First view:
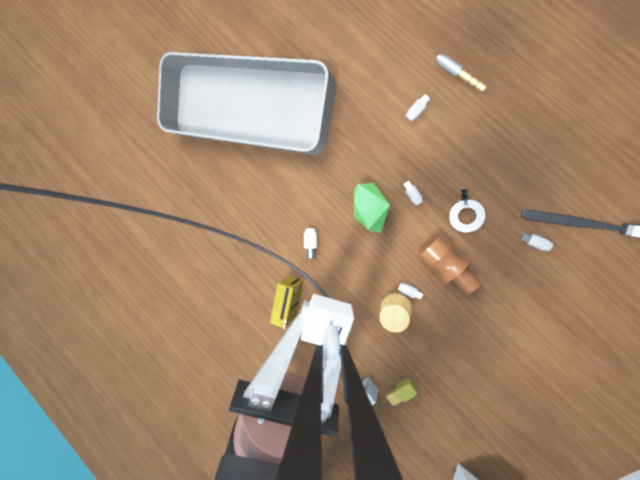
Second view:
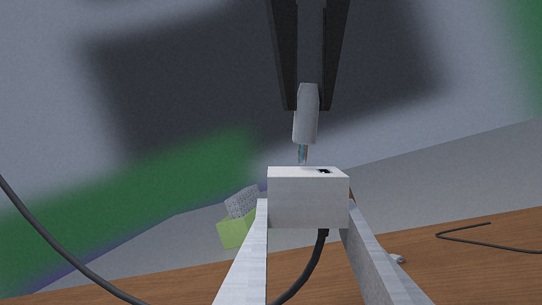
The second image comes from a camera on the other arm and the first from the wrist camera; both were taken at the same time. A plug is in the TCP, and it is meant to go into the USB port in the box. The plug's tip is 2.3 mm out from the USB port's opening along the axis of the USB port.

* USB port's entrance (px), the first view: (337, 333)
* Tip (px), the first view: (328, 325)
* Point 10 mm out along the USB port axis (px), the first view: (338, 343)
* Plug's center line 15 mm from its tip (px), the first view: (331, 343)
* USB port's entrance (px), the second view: (324, 171)
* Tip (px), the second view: (301, 162)
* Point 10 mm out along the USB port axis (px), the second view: (324, 141)
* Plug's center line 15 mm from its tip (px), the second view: (305, 119)
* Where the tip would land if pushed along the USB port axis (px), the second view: (301, 168)
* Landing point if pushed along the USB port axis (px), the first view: (328, 322)
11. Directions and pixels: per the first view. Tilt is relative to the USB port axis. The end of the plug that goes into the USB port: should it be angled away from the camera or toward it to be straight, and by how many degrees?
Away from the camera, 5°
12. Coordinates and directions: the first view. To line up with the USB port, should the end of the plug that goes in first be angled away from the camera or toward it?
away
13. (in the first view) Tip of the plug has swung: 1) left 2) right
1
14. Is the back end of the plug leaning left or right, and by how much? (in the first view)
Right, 2°
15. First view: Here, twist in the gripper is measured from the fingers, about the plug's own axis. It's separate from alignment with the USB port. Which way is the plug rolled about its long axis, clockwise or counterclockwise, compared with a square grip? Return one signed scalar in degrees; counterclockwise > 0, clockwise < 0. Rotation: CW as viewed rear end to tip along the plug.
-17
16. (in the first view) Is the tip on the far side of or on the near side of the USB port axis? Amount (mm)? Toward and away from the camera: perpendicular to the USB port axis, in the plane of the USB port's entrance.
7.2 mm to the near side
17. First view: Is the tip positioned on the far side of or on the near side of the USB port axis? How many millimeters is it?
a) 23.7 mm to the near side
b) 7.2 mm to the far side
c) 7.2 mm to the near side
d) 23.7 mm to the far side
c
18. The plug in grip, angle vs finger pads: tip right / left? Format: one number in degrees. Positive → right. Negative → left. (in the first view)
-3
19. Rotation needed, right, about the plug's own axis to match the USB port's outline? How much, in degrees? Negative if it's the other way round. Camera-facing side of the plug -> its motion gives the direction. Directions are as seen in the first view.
1
